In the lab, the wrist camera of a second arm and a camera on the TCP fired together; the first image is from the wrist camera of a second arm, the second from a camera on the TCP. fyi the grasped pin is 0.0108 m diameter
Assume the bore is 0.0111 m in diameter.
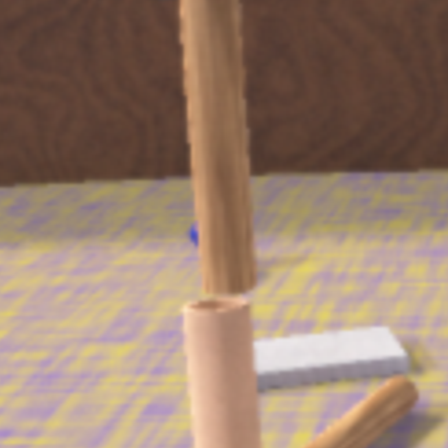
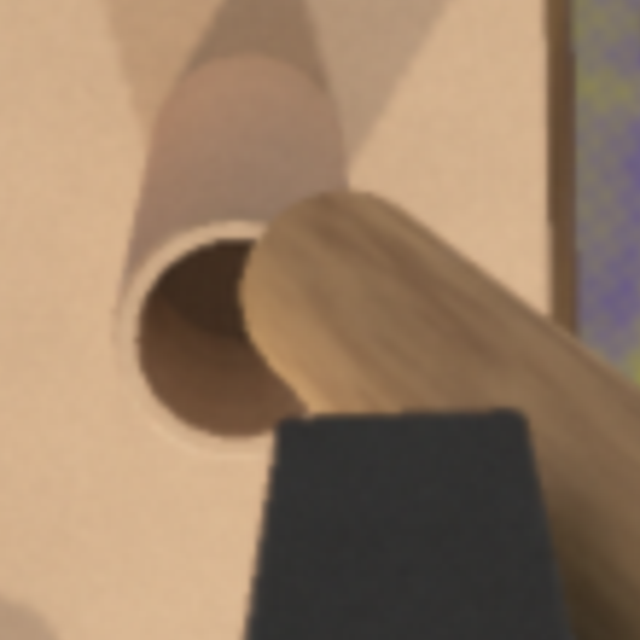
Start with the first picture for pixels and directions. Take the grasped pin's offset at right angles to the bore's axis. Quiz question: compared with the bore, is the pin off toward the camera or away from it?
Toward it

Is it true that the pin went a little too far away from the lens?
No

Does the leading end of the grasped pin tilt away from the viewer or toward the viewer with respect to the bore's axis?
away

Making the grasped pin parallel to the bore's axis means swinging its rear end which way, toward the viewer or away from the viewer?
away

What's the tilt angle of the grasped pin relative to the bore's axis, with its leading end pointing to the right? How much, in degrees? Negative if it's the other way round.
1
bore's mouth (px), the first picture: (216, 304)
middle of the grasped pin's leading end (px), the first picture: (230, 285)
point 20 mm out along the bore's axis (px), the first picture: (209, 204)
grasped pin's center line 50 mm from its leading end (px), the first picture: (211, 31)
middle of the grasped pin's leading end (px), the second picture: (342, 290)
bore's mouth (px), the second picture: (237, 338)
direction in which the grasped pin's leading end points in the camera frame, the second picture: [-0.20, -0.10, 0.98]
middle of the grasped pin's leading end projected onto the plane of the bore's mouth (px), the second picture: (341, 274)
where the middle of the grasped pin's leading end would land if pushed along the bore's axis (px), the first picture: (231, 308)

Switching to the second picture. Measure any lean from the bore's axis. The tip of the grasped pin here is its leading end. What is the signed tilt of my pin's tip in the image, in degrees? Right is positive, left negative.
-11°

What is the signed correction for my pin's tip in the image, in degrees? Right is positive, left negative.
11°

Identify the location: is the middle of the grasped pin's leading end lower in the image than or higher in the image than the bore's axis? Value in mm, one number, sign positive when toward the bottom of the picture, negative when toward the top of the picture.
-3.6

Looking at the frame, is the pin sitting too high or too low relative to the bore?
Too high
